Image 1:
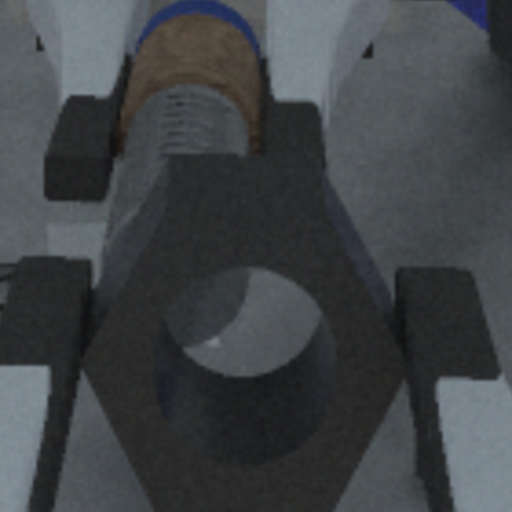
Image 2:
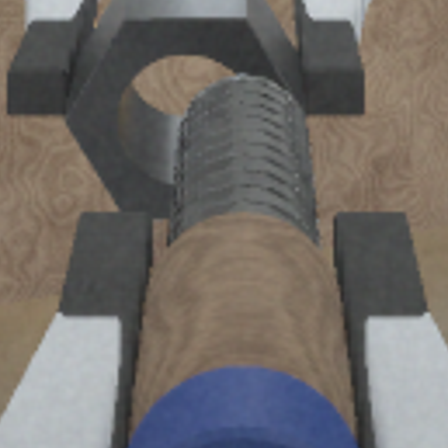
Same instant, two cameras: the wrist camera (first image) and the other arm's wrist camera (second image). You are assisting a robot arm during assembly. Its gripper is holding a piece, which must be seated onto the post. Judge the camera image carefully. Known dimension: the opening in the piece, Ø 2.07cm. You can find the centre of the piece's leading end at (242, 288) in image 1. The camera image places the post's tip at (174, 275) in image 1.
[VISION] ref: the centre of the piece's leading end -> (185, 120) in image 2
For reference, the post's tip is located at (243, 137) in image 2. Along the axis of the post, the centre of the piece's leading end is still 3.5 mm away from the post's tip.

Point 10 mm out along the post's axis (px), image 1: (169, 324)
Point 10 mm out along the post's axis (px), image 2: (243, 102)
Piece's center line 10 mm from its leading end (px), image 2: (187, 81)
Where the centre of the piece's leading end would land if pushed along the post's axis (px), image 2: (184, 133)
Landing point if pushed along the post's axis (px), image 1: (242, 271)
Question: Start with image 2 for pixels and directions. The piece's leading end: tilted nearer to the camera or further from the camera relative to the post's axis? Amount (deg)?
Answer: Further, 4.4°
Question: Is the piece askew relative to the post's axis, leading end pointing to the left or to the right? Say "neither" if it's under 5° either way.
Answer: neither
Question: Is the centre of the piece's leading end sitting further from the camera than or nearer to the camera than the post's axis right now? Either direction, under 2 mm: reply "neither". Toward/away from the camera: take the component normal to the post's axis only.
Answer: neither
